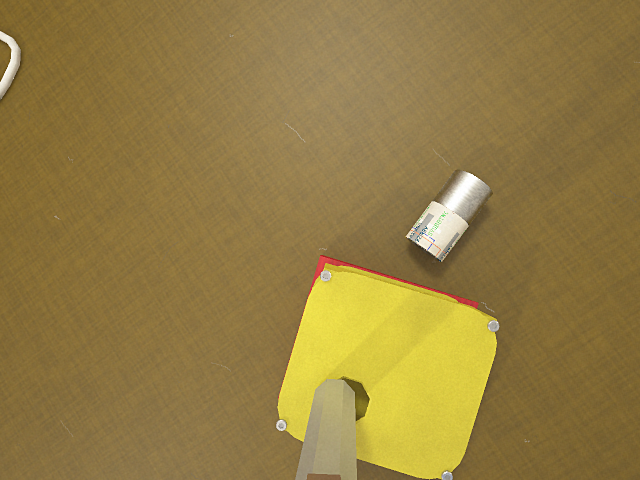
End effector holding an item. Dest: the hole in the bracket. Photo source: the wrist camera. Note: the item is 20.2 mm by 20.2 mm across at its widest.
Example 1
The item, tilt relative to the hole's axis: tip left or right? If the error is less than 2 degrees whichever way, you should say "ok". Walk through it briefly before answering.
Tip at (334, 398)
50 mm back along its center line: (328, 458)
If it were straight, that would be at (334, 456)
The difference has a component of 5.9 px left
At about 2.64 px/mm, that's 5.9 / 2.64 = 2.2 mm
Its tail end leans asin(2.2 / 50) = 3° that way, so its tip points right
Final answer: right

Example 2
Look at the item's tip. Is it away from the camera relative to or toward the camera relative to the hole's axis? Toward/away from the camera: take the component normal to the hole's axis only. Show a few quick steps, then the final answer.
Tip at (334, 398), hole at (346, 401)
Gap along the axis ≈ 2.3 mm
Pushed straight in, it lands at (334, 396)
Its miss has a component of 5.4 px toward the camera
Scale that way ≈ 1.92 px/mm
Offset = 5.4 / 1.92 = 2.8 mm
Final answer: toward

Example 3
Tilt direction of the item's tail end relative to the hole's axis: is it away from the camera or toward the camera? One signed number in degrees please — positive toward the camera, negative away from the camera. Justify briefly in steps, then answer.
If it were straight, the item would be seen about 24° from end-on
It's seen about 25° from end-on
Its tail end leans 25 - 24 = 1° away from the camera, so its tip points toward the camera
Final answer: -1

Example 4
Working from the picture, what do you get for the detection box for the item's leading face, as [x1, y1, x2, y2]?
[314, 378, 354, 418]

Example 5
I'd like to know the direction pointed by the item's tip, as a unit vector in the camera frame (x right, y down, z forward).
[0.08, -0.03, 1.00]
